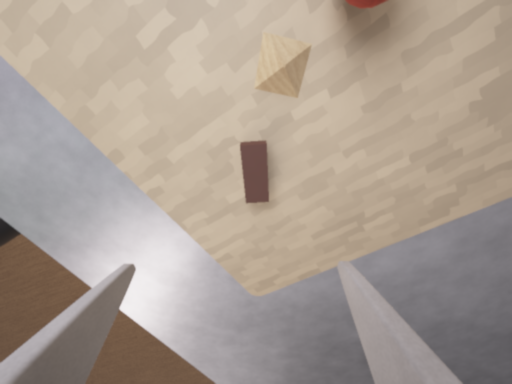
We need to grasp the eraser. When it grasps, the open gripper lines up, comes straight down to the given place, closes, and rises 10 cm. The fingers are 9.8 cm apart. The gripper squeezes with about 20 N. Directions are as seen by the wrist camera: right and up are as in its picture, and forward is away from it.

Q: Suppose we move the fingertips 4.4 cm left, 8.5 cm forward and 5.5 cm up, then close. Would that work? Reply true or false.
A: false
